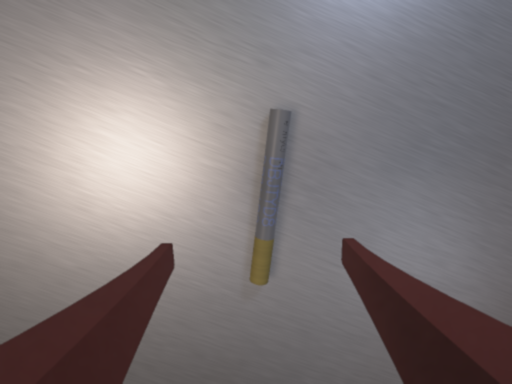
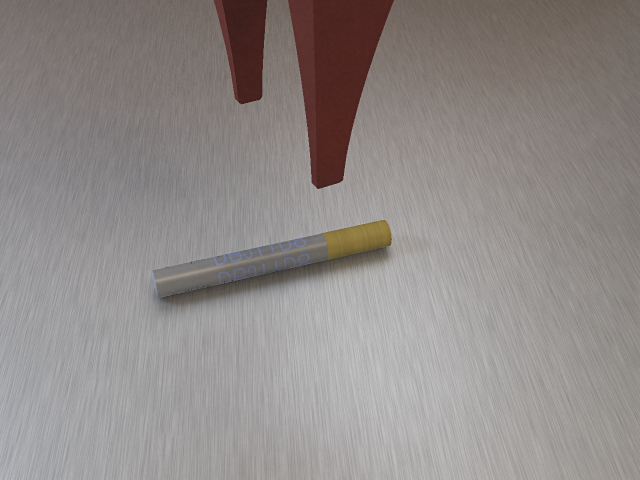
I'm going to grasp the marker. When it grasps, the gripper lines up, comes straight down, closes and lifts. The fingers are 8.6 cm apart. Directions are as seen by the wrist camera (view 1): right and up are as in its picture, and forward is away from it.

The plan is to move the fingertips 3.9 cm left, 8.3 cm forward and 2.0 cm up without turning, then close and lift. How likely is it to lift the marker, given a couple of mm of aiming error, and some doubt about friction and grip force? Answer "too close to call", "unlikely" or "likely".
unlikely
